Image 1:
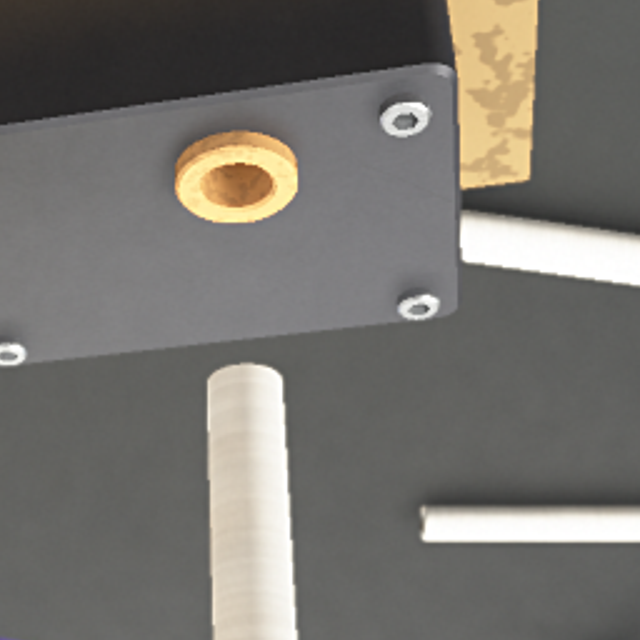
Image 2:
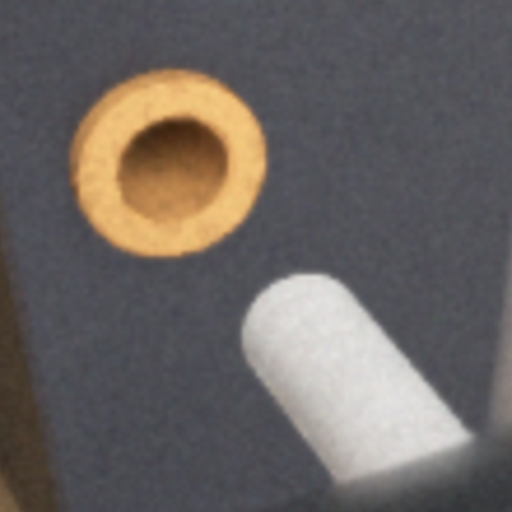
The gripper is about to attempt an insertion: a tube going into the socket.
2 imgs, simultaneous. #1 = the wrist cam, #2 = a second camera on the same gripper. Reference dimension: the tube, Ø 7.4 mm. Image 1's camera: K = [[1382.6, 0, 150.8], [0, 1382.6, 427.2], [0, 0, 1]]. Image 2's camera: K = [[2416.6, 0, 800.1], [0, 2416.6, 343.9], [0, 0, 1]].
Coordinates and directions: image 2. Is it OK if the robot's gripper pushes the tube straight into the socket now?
Yes. It's lined up and straight, so guide it straight in.
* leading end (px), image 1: x=244, y=383
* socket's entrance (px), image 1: x=236, y=188
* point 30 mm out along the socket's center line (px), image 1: x=246, y=438
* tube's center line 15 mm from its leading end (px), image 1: x=250, y=522
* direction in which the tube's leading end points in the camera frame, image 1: [0.00, -0.88, 0.47]
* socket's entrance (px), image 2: x=175, y=172
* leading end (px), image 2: x=300, y=328
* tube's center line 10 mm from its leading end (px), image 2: x=361, y=405
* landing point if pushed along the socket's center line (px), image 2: x=176, y=172
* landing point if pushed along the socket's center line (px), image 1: x=236, y=189
